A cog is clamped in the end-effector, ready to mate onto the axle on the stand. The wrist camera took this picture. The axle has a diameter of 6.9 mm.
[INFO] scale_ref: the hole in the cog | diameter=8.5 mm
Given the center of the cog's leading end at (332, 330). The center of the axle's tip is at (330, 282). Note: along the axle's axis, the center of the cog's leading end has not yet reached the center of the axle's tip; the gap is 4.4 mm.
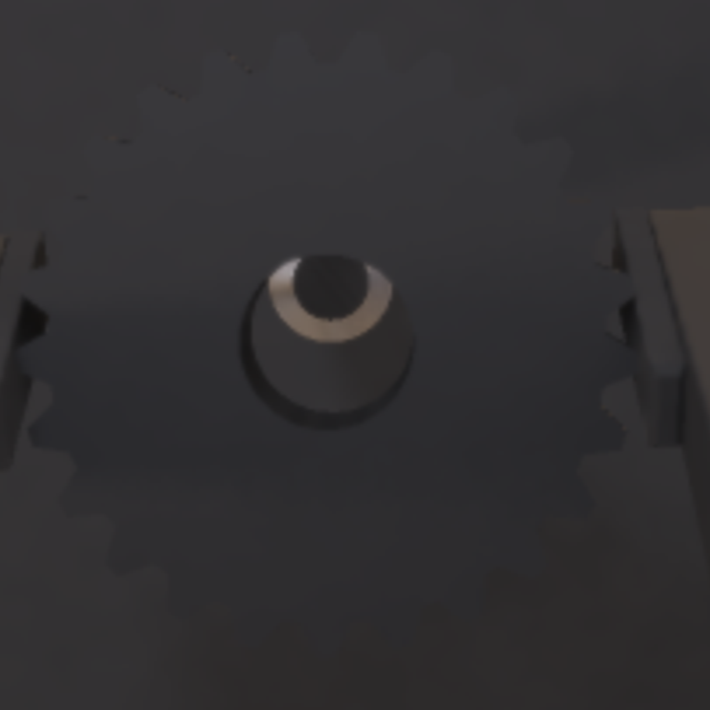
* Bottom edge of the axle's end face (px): (330, 320)
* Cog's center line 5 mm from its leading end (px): (328, 338)
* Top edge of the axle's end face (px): (330, 244)
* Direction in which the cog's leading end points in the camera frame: [0.02, 0.03, 1.00]
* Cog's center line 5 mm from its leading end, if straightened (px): (332, 343)
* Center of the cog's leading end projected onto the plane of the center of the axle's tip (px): (332, 320)
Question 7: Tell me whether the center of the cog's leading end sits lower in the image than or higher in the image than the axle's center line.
Lower
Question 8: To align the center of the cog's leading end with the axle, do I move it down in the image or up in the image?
Up
